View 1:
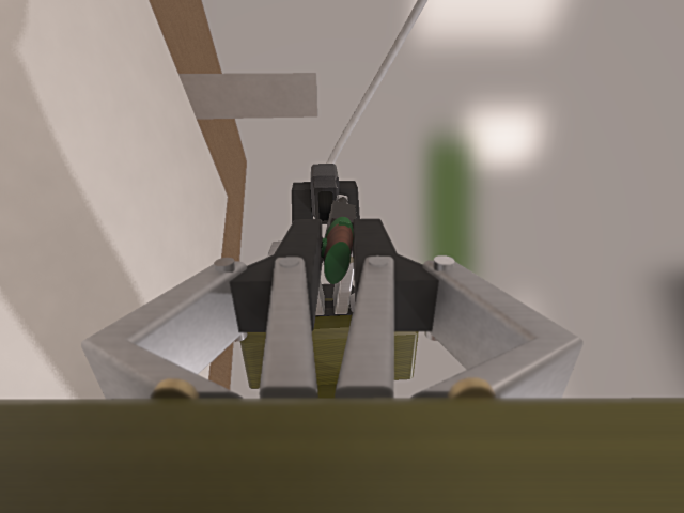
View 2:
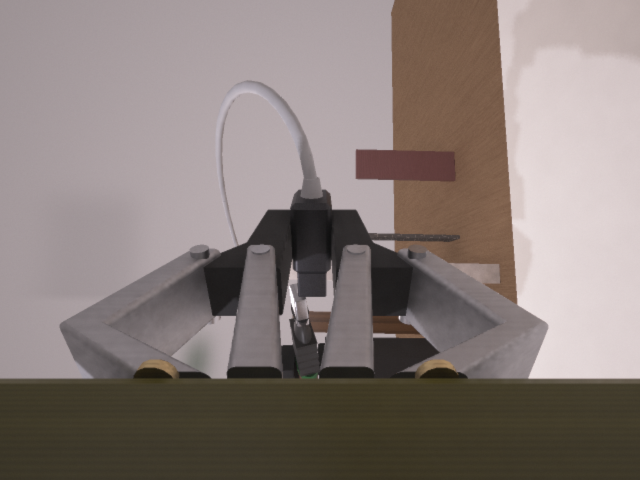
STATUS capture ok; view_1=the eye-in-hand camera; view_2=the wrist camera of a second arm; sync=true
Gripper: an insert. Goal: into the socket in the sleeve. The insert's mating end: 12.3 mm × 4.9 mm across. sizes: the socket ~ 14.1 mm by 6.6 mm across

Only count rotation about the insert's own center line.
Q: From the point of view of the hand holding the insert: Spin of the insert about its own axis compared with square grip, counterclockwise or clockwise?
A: clockwise
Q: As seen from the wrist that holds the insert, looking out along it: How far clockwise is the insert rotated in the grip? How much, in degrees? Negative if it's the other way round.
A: 14
